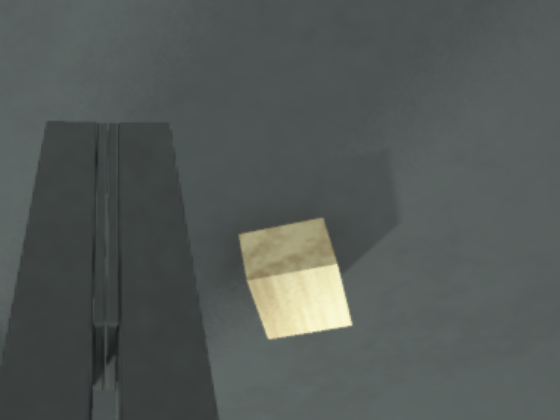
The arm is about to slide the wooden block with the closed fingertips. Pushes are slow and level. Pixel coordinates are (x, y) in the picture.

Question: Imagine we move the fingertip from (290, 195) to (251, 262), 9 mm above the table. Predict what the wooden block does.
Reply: It slides, and turns counterclockwise by about 20° (seen from above).
